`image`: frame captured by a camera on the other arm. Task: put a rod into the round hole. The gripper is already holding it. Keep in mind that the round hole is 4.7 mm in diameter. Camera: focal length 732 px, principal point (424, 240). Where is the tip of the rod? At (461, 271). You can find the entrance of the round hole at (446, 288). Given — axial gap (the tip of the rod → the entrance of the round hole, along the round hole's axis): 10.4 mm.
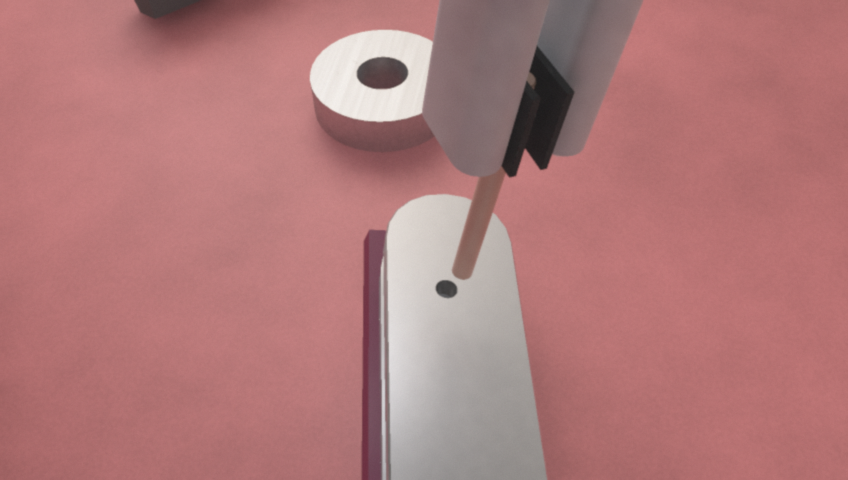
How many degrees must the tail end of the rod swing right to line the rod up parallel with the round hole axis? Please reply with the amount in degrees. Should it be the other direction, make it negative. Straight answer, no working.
-1

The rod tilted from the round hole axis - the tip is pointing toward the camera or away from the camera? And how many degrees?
away, 1 degree

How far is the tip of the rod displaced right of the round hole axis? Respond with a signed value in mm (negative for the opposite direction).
2.1

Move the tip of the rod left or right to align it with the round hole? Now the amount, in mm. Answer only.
left, 2.1 mm

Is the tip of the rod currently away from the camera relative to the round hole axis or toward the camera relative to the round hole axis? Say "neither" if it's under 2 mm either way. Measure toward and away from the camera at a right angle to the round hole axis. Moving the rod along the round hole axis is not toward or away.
toward

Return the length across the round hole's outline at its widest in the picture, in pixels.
23 px

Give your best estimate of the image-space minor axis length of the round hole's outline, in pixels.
18 px

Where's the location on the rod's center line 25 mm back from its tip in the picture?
(488, 186)

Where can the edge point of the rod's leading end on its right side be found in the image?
(472, 274)

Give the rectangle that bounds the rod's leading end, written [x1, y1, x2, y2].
[451, 263, 472, 280]

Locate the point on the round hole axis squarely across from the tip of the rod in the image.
(454, 258)

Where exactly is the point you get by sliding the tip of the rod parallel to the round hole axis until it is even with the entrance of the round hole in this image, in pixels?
(453, 301)

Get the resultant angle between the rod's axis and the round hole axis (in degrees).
2 degrees
